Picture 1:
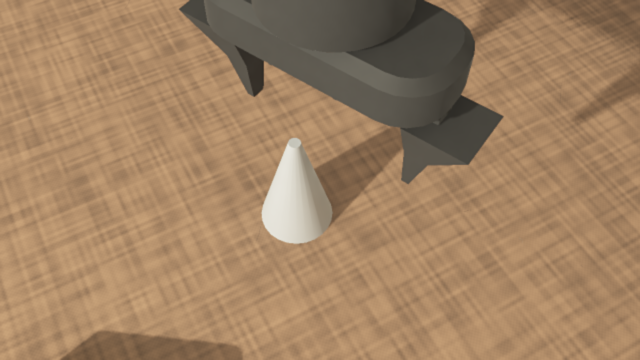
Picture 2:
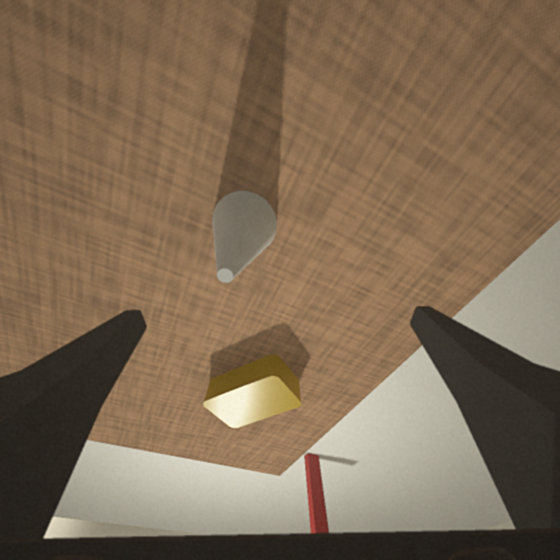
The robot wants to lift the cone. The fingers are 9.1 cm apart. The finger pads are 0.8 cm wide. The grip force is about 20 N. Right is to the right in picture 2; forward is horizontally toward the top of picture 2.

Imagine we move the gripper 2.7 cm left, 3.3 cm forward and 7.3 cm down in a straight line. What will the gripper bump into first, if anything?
Nothing
